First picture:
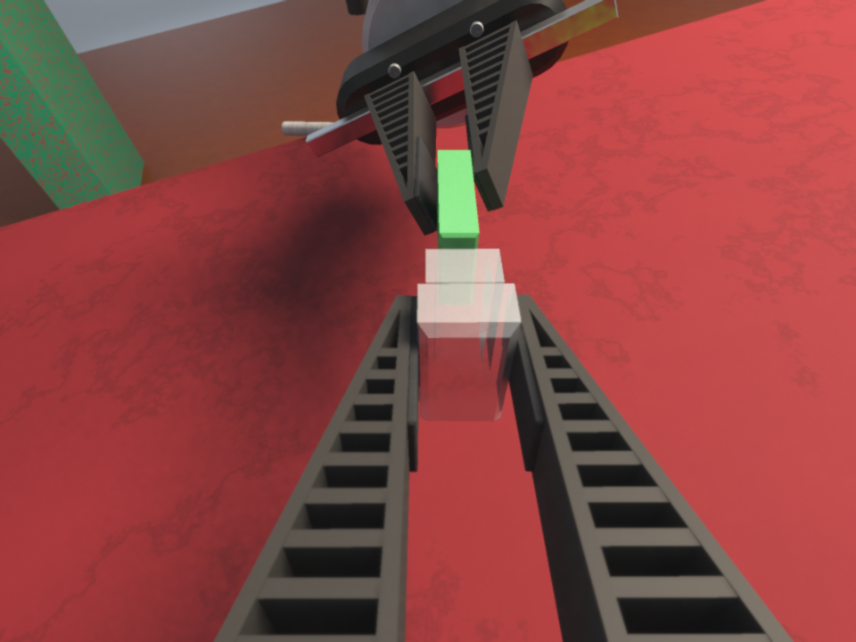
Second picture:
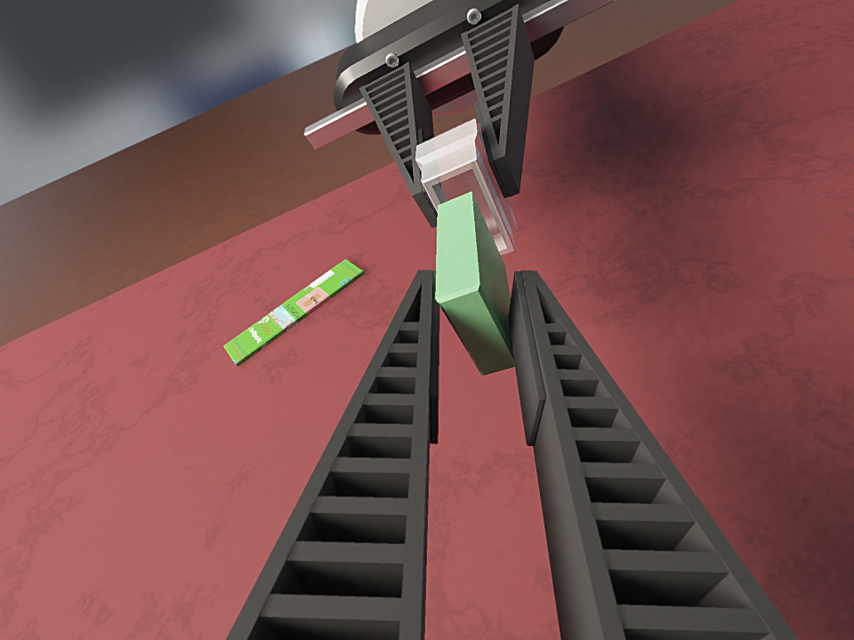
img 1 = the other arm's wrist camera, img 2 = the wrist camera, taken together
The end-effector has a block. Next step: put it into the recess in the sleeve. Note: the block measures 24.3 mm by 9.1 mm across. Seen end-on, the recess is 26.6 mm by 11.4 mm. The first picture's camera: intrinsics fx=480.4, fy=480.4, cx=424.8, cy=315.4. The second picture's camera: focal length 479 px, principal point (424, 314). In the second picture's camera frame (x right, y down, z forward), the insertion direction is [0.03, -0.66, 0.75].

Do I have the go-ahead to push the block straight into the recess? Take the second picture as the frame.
Yes. It's lined up and straight, so push it straight in.

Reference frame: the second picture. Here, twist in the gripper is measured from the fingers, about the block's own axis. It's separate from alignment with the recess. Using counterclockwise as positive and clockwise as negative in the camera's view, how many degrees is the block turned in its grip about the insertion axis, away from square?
+24.9°

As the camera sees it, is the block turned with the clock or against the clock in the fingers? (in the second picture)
against
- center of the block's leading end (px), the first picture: (457, 273)
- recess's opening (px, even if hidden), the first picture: (459, 298)
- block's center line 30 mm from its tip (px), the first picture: (453, 201)
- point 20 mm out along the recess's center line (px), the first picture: (455, 243)
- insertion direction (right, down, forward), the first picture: [0.00, 0.75, -0.67]
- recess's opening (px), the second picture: (471, 218)
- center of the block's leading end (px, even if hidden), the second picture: (473, 235)
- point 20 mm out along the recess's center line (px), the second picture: (475, 260)
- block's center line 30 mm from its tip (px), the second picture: (479, 311)
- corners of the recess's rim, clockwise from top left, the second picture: (431, 186), (472, 168), (507, 248), (470, 261)
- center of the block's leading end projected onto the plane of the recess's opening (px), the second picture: (471, 218)
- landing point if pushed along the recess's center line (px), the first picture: (458, 298)

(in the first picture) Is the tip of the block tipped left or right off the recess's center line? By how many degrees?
left, 0.4°
